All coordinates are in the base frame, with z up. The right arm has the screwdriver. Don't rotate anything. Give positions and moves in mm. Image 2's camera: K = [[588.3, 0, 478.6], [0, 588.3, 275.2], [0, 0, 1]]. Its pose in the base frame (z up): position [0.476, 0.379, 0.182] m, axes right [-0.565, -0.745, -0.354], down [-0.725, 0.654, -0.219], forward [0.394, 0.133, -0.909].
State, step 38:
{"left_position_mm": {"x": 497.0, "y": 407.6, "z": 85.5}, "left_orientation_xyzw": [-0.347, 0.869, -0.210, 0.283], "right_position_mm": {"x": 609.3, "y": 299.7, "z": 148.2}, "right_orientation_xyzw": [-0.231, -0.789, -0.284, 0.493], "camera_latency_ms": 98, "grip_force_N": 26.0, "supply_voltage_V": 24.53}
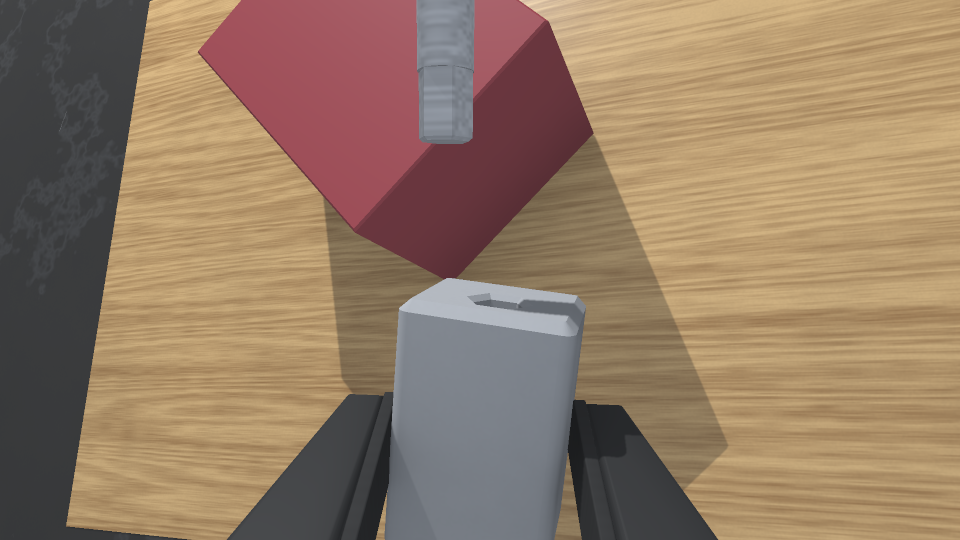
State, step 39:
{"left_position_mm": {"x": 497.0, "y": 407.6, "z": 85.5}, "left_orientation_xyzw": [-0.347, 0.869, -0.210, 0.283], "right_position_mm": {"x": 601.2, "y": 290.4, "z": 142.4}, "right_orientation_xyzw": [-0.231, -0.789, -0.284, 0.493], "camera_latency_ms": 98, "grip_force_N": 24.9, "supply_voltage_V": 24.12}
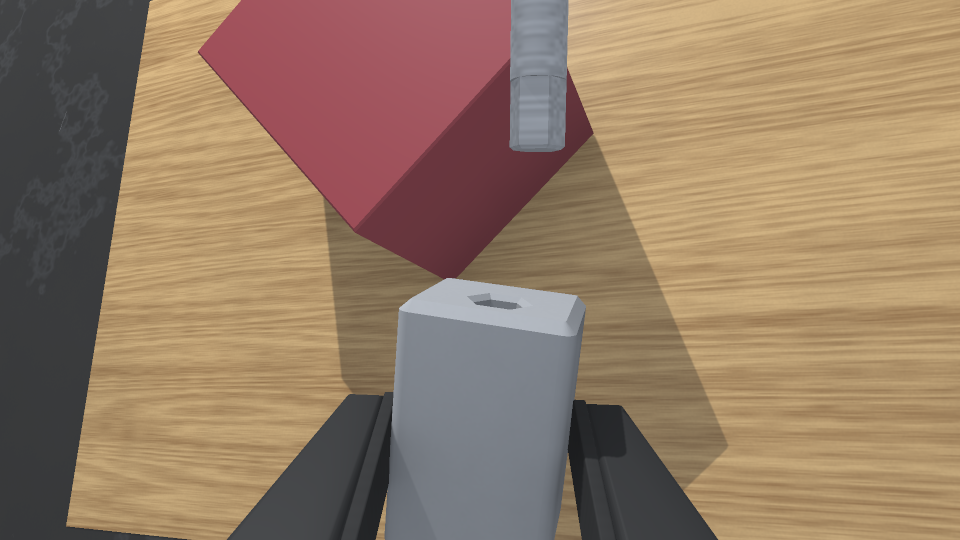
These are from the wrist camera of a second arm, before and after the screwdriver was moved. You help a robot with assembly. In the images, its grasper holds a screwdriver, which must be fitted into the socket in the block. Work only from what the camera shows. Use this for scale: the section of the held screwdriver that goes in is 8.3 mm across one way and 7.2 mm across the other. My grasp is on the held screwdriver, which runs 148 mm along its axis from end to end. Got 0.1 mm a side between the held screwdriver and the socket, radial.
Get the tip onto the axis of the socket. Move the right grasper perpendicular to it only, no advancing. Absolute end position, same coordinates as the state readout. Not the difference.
{"x": 603.0, "y": 292.7, "z": 144.2}
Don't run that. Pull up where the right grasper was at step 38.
{"x": 609.3, "y": 299.7, "z": 148.2}
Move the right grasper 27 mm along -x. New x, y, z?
{"x": 574.2, "y": 290.4, "z": 142.4}
